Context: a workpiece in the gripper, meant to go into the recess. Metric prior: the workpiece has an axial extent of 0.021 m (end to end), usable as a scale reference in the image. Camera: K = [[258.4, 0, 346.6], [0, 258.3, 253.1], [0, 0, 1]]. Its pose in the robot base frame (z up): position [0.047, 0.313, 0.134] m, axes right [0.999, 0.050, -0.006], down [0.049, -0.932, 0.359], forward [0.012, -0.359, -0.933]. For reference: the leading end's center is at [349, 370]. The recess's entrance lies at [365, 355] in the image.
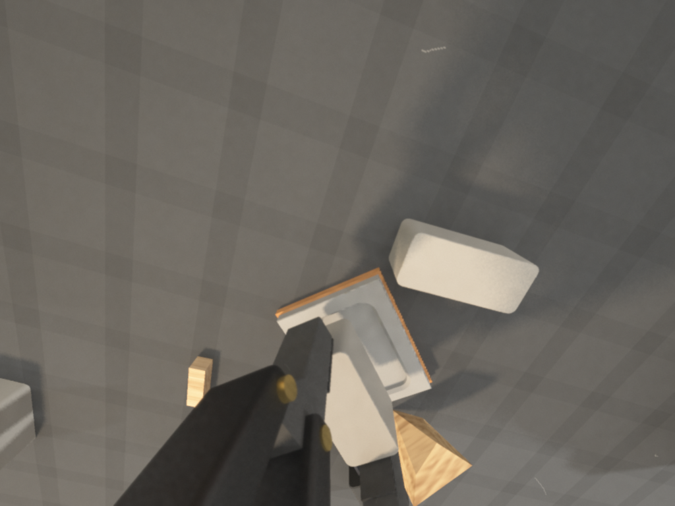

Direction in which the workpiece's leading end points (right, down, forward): [0.04, -0.27, 0.96]
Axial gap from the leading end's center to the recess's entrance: 11.7 mm
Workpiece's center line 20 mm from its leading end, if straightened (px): [349, 414]
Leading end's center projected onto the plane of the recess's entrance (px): [349, 351]

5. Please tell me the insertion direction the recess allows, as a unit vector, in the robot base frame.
[0.00, 0.00, -1.00]

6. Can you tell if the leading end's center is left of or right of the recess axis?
Left

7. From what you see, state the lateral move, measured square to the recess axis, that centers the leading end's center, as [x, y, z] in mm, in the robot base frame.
[7.7, -2.3, 0.0]

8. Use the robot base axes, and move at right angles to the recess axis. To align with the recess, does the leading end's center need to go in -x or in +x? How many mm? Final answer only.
+x, 7.7 mm

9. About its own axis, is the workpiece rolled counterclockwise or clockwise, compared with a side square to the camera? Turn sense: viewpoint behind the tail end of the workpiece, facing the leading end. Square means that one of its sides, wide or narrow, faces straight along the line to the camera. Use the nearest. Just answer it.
Counterclockwise

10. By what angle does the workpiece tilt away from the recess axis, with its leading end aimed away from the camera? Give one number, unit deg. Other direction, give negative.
5

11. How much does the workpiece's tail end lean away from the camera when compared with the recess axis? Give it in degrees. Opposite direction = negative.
-5

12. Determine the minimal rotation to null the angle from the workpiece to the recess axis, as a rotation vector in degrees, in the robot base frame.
[5, 2, 0]

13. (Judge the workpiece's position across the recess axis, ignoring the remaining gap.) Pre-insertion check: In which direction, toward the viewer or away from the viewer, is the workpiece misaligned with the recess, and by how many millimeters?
Toward the viewer, 3.1 mm

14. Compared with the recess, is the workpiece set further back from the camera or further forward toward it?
Further forward
